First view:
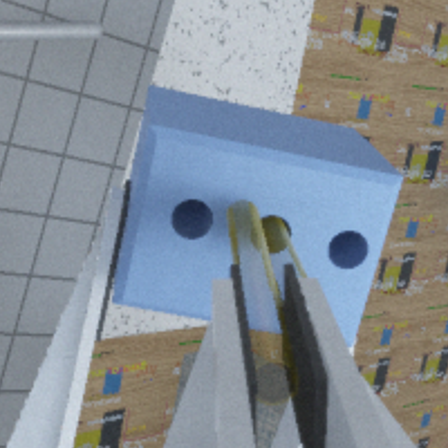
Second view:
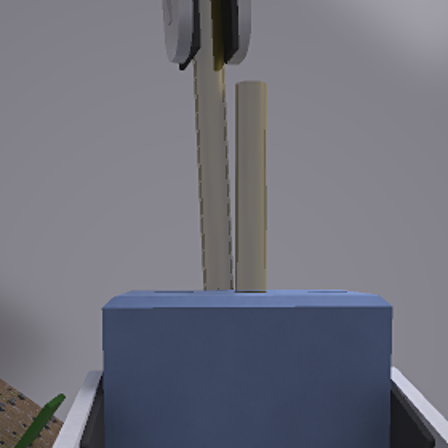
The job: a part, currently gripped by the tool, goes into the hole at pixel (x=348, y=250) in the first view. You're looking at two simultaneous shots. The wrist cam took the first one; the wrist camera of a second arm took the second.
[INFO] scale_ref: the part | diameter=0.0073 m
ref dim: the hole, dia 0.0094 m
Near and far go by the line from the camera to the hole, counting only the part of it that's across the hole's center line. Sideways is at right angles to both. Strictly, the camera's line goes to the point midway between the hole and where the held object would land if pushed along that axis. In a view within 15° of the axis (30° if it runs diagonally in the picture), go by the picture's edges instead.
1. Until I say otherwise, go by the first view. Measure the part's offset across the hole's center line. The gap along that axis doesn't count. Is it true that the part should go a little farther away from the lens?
Yes
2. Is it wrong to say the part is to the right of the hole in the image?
Yes
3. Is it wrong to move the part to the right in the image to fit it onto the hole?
No
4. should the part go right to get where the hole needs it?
yes
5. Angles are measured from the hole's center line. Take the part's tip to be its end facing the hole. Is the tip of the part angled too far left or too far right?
Too far right
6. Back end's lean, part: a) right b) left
b
